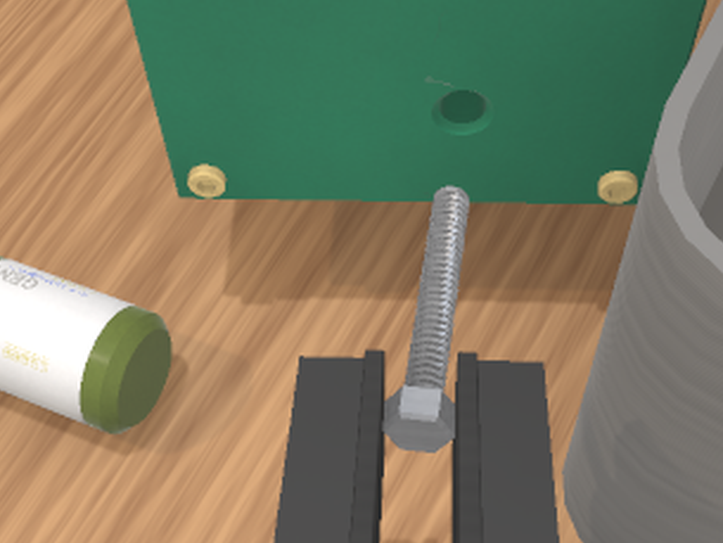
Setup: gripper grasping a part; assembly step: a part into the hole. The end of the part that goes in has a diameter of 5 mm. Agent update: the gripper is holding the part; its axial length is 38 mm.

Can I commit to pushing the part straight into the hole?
Not yet. Tilt the part's rear end 5 degrees right and 5 degrees away from the camera, pivoting on its tip. Shift the part 1 mm right. Then guide it straight in.
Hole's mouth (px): [462, 113]
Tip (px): [451, 198]
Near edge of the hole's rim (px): [462, 96]
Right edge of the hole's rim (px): [485, 112]
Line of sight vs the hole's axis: 46 degrees
